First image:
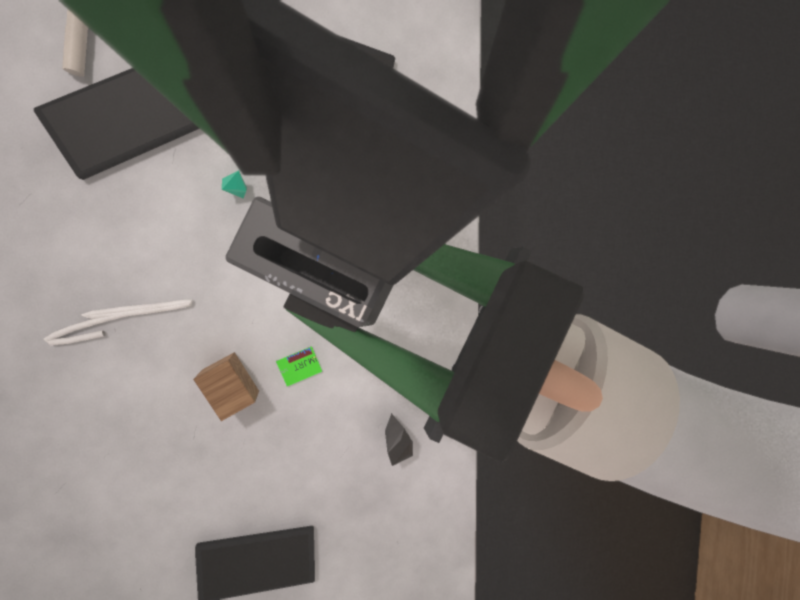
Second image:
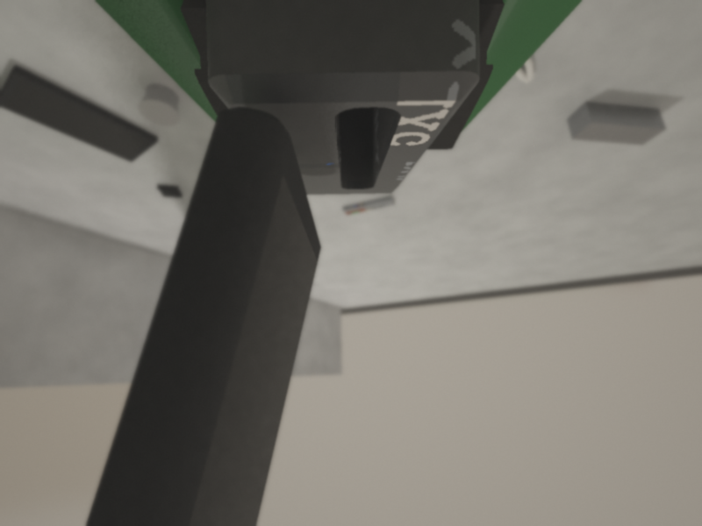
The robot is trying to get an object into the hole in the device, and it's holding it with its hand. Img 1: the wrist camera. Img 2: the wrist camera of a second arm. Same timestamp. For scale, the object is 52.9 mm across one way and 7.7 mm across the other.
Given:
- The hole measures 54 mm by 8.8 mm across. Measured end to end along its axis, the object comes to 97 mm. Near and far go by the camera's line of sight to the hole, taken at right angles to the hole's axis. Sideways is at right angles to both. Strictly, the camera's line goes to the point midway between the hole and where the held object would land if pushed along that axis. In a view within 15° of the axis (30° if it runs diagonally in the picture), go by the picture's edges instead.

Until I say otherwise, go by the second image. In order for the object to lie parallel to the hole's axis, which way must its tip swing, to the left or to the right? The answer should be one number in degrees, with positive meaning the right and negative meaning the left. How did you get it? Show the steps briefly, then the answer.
Tip at (291, 203)
30 mm back along its center line: (245, 382)
If it were straight, that would be at (295, 376)
The difference has a component of 43.5 px to the left
At about 6.17 px/mm, that's 43.5 / 6.17 = 7.1 mm
Its tail end leans asin(7.1 / 30) = 14° that way, so its tip points to the right
Answer: -14
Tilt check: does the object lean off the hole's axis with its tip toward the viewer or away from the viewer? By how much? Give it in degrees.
away, 13°
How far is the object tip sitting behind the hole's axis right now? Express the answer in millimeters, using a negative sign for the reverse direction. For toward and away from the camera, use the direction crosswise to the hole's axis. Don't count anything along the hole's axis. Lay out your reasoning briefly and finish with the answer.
The second image: tip at (291, 203), hole at (361, 164)
The first image: tip at (339, 249), hole at (310, 269)
Let g be the gap along the axis, d the offset away from the second image's camera, and s the offset to the right in the second image
s ≈ -12.9 mm
In the second image it looks 6.1 mm out along the axis: 0.97 g + 0.25 d + 0.02 s = 6.1
In the first image it looks -7.7 mm out along the axis: 0.31 g + 0.94 d + 0.11 s = -7.7
Solving: g = 9.0 mm, d = -9.7 mm
Answer: -9.7
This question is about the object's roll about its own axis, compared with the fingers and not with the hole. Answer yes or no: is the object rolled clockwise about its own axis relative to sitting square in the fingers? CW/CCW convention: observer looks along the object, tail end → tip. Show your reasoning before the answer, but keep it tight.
Across its tip, its midline runs from (276, 200) to (307, 206)
Square in the fingers, that would run from (279, 203) to (304, 203)
So it's rolled about 27° clockwise
Answer: yes
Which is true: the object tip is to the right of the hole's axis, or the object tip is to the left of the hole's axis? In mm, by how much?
left, 12.9 mm
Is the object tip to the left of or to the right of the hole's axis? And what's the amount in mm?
left, 12.9 mm
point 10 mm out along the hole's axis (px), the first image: (302, 266)
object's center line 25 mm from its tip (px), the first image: (346, 229)
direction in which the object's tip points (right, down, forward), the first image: [-0.23, 0.14, 0.96]
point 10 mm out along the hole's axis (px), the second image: (361, 214)
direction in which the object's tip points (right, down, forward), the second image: [0.20, -0.96, 0.20]
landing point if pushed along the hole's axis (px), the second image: (290, 150)
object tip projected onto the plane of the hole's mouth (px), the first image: (344, 253)
